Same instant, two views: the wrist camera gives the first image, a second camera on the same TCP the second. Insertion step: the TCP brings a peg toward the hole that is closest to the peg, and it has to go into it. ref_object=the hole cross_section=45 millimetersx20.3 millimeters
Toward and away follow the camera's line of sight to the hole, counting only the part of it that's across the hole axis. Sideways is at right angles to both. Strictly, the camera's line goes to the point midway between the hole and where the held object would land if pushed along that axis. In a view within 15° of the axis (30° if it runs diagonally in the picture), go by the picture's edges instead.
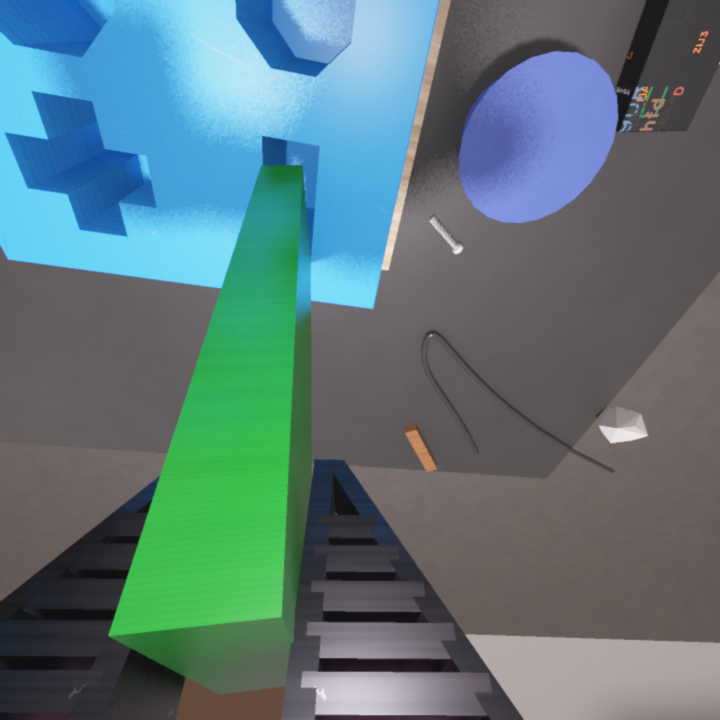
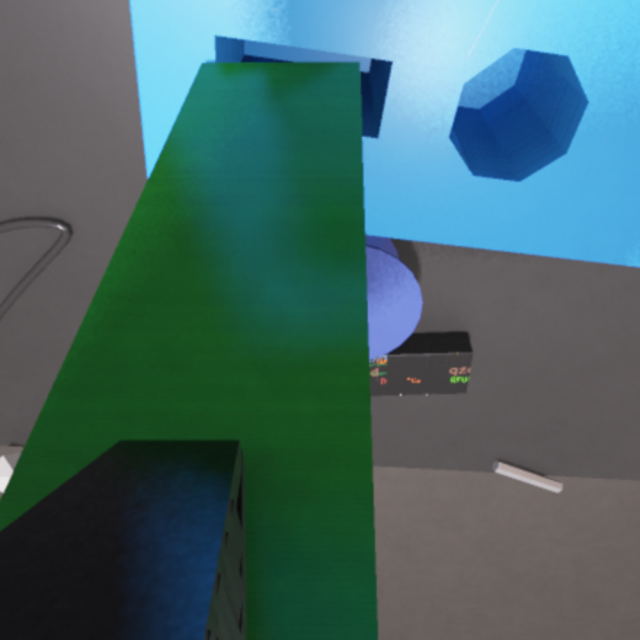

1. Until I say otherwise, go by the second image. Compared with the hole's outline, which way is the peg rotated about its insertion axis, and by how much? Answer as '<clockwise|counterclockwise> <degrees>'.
counterclockwise 8

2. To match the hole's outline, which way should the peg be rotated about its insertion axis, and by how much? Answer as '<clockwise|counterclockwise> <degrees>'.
clockwise 8

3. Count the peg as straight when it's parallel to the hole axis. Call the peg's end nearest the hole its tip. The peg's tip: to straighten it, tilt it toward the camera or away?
Away, by 6°.

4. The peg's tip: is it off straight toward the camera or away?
Toward, by 6°.
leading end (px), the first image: (288, 219)
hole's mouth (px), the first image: (289, 205)
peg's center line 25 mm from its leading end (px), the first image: (285, 248)
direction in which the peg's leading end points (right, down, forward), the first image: [-0.10, -0.68, 0.73]
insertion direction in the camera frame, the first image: [0.00, -0.66, 0.75]
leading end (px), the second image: (283, 92)
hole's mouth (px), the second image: (301, 90)
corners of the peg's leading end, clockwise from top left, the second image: (201, 62), (360, 61), (358, 119), (212, 119)
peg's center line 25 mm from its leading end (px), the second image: (273, 139)
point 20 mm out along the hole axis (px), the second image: (297, 117)
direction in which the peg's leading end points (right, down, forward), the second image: [0.02, -0.74, 0.68]
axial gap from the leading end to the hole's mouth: 2.8 mm
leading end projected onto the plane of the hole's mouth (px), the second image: (283, 88)
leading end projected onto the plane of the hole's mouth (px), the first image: (289, 217)

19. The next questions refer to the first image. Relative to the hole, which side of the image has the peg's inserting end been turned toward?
Left

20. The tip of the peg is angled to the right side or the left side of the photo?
It is angled to the left side.

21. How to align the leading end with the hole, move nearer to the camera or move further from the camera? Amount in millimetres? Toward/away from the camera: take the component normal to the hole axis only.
4.3 mm nearer

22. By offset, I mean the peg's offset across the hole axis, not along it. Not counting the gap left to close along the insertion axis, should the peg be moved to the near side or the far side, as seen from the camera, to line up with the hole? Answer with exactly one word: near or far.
near
